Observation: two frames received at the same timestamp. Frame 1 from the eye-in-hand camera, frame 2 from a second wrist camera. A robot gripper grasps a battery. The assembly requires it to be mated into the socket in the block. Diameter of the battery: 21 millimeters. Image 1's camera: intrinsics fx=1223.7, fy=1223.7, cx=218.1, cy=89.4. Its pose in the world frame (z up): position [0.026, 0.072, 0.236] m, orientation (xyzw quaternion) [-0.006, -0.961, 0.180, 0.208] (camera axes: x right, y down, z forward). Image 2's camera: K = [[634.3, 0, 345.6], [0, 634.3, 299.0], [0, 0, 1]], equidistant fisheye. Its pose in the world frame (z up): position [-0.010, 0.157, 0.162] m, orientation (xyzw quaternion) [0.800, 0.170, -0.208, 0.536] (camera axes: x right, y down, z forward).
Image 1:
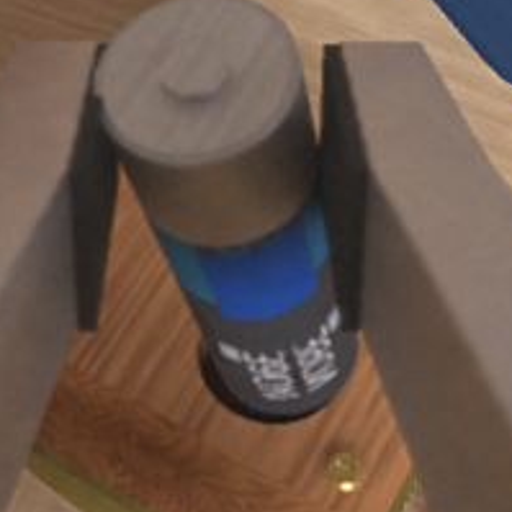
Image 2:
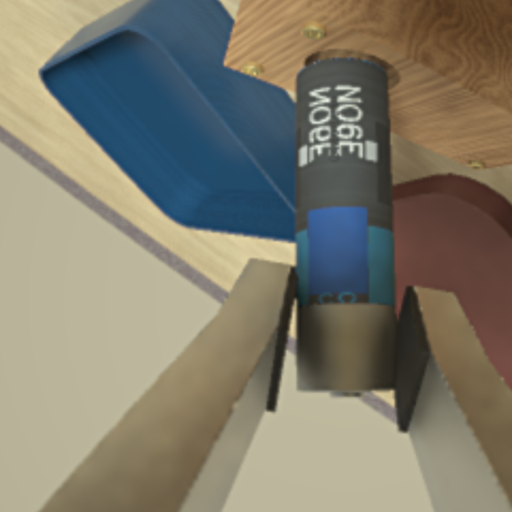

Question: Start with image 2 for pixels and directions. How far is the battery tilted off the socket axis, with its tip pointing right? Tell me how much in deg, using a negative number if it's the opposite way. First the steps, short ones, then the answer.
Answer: Tip at [341, 78]
50 mm back along its center line: [345, 295]
If it were straight, that would be at [303, 293]
The difference has a component of 41.8 px right
At about 4.75 px/mm, that's 41.8 / 4.75 = 8.8 mm
Its back end leans asin(8.8 / 50) = 10° that way, so its tip points left
So: -10
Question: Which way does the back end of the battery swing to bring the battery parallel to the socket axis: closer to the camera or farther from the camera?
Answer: farther
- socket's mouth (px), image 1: [272, 351]
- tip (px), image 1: [286, 345]
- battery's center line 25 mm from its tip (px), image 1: [261, 270]
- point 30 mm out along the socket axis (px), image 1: [281, 249]
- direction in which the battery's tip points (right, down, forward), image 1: [0.18, 0.55, 0.81]
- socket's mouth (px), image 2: [351, 72]
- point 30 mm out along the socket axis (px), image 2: [329, 195]
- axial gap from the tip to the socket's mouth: 1.9 mm
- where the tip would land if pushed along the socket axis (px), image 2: [343, 70]
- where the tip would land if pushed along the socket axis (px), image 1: [286, 350]
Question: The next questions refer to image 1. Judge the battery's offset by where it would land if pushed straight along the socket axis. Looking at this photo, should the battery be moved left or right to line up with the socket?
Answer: It should be moved left.
